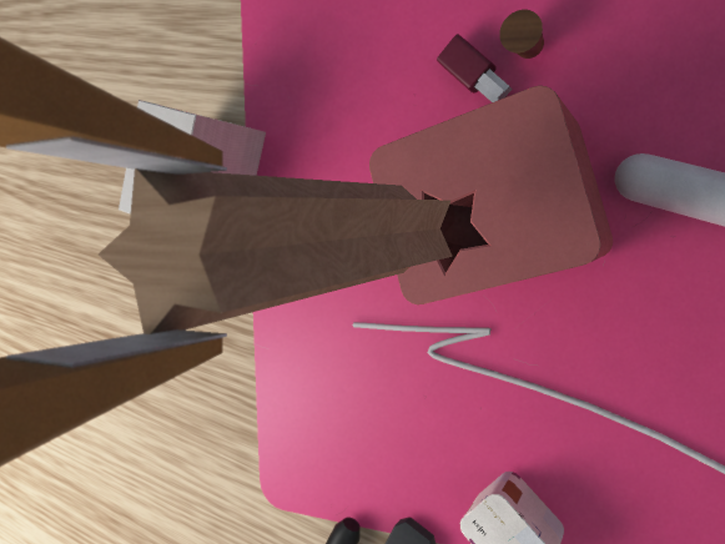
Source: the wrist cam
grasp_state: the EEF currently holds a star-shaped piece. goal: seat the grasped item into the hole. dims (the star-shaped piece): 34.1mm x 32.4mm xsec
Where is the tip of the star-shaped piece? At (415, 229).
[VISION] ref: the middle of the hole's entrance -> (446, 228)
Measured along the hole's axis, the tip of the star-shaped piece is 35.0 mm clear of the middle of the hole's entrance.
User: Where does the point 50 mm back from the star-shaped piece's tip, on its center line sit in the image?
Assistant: (353, 235)
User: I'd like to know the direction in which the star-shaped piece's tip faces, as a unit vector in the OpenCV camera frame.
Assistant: [0.46, -0.07, 0.88]
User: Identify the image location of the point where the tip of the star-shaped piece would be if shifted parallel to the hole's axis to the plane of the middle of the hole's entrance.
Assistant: (445, 229)
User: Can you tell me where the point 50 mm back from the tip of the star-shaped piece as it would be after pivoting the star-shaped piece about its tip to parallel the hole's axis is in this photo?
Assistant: (355, 228)
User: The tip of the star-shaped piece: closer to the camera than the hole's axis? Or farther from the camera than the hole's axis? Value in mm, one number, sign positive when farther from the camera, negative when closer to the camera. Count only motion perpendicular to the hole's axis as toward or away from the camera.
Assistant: 1
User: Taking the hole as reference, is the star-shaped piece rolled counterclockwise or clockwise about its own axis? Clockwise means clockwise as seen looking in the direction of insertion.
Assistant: Clockwise
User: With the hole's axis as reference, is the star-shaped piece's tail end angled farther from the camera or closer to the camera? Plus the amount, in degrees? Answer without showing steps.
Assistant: Farther, 1°
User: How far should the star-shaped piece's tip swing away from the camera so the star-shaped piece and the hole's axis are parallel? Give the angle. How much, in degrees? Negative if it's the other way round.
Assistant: 1
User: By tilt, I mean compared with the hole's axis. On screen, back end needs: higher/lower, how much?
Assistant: Higher, 2°
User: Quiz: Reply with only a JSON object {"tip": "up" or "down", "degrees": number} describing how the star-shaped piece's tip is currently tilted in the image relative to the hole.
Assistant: {"tip": "up", "degrees": 2}
